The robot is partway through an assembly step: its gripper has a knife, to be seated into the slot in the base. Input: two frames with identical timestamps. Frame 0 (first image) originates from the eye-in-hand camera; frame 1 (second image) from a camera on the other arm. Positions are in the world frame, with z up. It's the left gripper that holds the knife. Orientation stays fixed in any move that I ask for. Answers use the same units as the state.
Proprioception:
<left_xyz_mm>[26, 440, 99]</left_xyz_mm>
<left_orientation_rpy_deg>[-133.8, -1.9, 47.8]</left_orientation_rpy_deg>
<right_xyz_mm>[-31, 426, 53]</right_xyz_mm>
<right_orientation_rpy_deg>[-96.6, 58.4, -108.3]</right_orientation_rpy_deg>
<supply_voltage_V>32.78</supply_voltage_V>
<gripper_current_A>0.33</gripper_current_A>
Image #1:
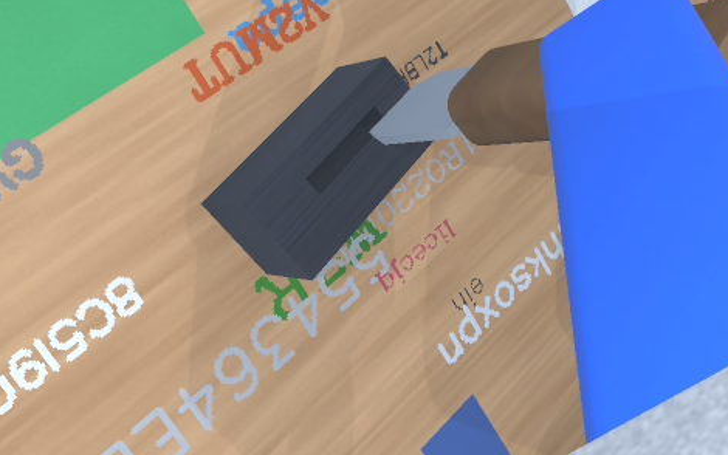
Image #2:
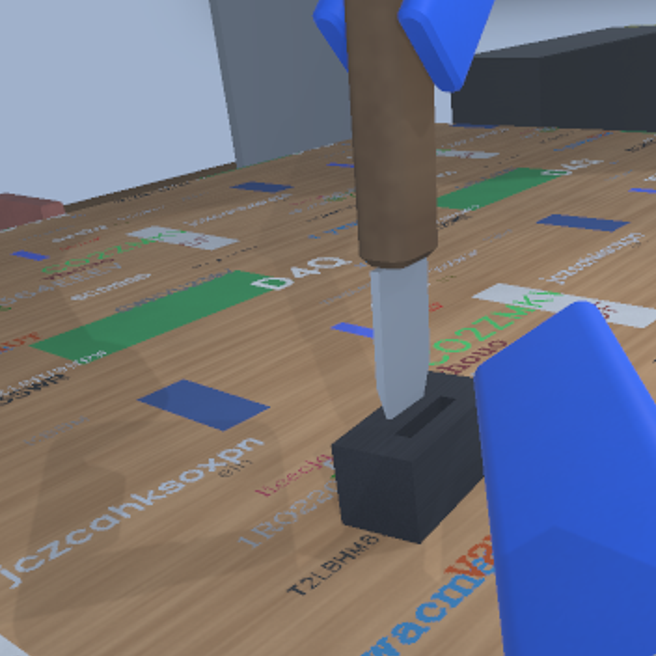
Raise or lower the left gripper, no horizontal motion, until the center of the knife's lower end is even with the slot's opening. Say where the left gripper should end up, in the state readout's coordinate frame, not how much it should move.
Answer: [26, 440, 92]

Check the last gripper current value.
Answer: 0.33 A
